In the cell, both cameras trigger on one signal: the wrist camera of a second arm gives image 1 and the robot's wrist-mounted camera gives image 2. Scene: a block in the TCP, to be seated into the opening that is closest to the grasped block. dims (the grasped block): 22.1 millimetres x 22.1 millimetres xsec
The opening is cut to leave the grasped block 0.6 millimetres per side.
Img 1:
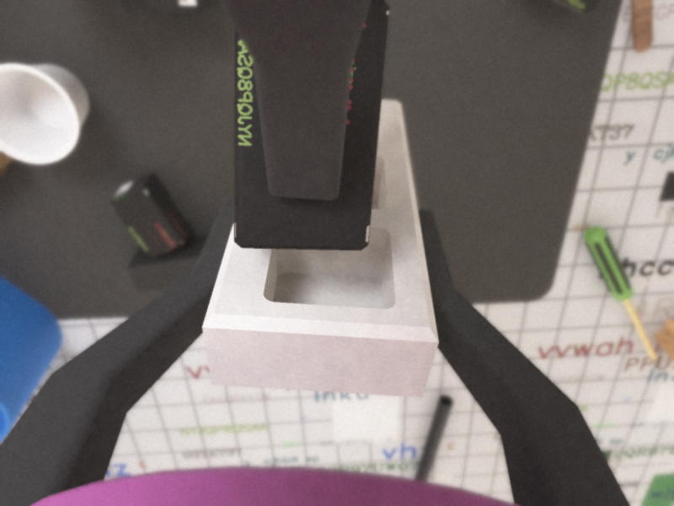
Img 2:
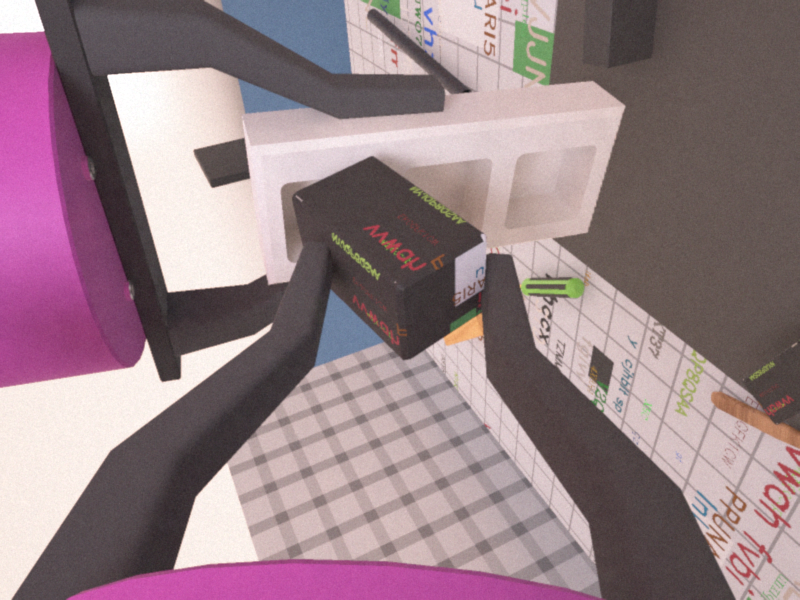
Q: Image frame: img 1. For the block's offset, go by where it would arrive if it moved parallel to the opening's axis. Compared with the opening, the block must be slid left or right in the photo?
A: Right
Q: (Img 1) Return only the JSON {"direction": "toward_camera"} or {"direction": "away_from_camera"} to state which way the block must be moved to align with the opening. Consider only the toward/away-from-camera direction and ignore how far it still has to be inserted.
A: {"direction": "toward_camera"}
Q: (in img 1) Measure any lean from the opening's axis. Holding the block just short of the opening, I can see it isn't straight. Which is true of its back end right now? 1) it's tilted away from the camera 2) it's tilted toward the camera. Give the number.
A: 1
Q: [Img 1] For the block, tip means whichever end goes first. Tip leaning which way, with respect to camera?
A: Toward the camera.
